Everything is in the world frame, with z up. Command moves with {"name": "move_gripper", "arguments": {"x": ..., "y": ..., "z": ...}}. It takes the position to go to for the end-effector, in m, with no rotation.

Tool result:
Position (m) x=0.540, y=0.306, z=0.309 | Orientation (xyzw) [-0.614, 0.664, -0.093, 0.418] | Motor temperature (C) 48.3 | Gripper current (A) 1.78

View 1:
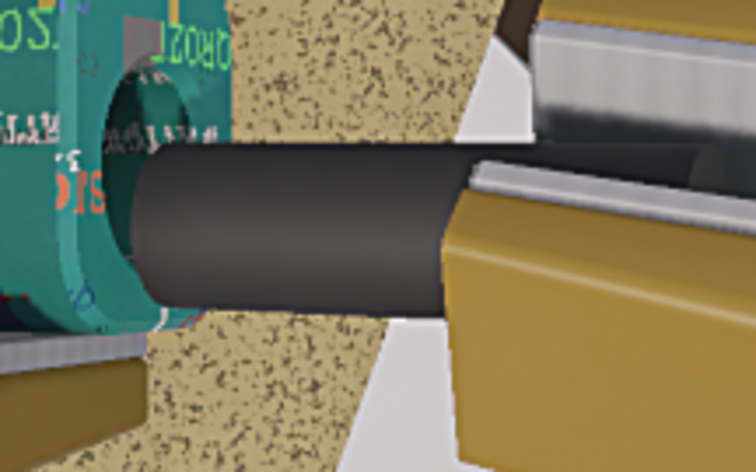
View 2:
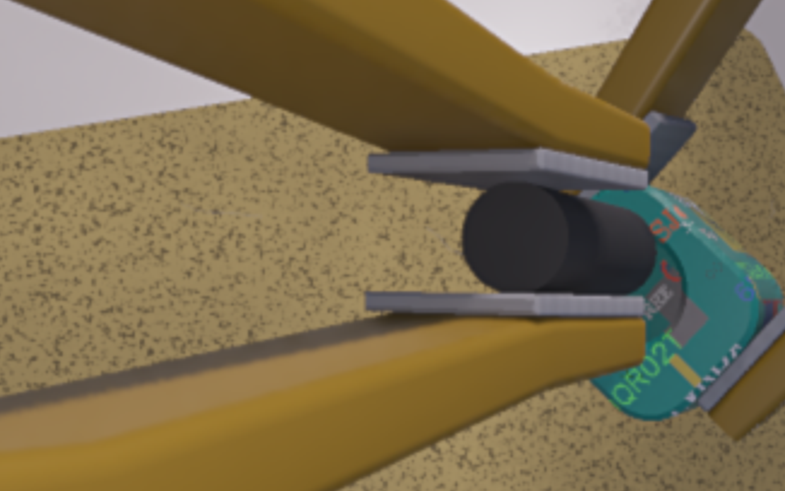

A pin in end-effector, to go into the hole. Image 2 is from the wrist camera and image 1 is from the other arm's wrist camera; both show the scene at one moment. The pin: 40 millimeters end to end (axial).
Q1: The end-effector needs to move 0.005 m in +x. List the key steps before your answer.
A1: Now at x=0.540, y=0.306, z=0.309
Move by x=0.005, y=0.000, z=0.000
x: 0.540 + 0.005 = 0.545
y: 0.306 + 0.000 = 0.306
z: 0.309 + 0.000 = 0.309
Answer: {"name": "move_gripper", "arguments": {"x": 0.545, "y": 0.306, "z": 0.309}}
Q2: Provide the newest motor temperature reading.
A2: 48.3 C
